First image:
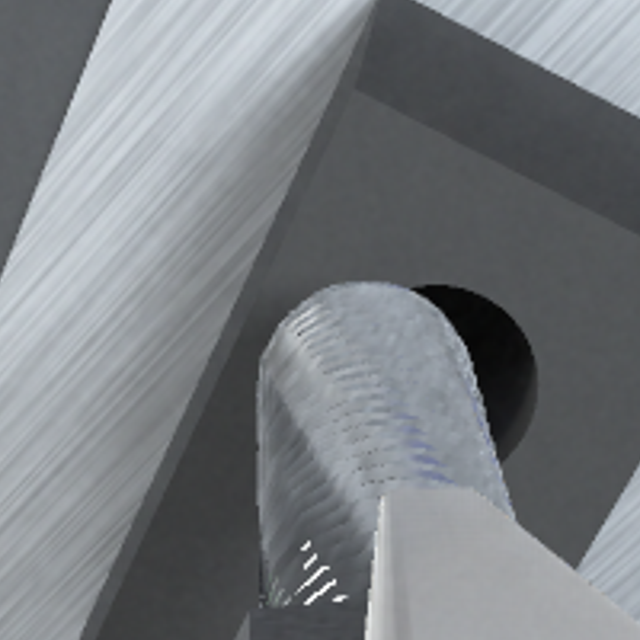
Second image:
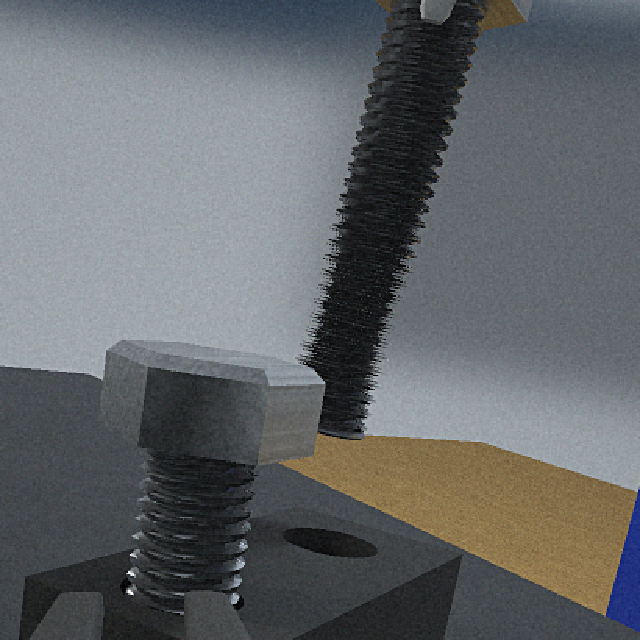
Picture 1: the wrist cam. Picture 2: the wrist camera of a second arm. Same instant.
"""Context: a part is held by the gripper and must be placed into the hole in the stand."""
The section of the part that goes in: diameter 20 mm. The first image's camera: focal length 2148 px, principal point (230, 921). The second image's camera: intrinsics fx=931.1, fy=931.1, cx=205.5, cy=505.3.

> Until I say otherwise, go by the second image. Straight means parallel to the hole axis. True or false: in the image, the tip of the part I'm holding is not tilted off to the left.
False
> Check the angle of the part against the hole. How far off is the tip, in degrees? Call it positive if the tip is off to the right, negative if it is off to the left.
-5°
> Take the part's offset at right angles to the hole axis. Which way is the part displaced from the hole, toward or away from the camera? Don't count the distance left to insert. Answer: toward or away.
away
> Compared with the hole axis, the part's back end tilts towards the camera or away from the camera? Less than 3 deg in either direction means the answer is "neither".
neither
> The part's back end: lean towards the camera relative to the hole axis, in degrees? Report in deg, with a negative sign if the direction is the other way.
-1
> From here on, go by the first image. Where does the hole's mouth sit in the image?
(433, 389)
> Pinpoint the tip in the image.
(364, 383)
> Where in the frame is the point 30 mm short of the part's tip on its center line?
(379, 492)
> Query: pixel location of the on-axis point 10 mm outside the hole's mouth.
(431, 420)
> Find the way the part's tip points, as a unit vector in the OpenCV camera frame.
[0.01, -0.51, 0.86]
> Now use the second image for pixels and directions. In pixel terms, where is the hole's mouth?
(329, 542)
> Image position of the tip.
(321, 428)
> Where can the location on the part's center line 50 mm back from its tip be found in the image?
(384, 202)
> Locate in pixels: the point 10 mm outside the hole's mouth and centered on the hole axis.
(337, 498)
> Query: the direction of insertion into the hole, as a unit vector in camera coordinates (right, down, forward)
[-0.14, 0.96, 0.24]
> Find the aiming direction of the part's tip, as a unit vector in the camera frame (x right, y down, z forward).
[-0.24, 0.94, 0.23]
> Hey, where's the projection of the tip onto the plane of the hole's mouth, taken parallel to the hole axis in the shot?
(304, 528)
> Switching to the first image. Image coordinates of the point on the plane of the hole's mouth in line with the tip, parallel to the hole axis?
(375, 310)
